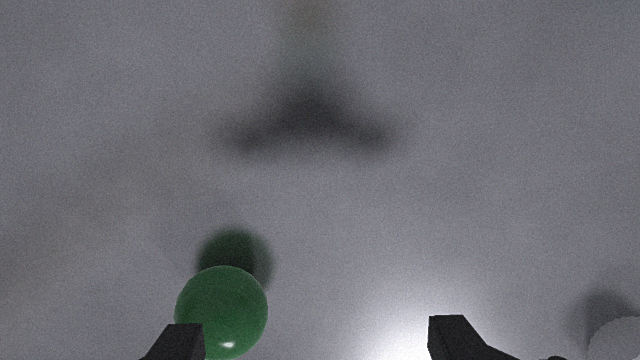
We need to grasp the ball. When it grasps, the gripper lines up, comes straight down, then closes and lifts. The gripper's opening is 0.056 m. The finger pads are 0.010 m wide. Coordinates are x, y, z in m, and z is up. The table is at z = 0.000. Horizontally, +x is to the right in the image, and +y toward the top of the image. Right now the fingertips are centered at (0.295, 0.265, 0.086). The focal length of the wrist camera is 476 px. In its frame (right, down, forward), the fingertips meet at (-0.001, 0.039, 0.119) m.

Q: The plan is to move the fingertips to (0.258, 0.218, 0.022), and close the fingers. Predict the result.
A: It's held firmly, and lifts cleanly.

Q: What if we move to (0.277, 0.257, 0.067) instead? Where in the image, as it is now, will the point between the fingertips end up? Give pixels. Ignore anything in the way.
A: (256, 319)

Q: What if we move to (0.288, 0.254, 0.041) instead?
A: (295, 279)

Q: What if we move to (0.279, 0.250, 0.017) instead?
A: (274, 256)
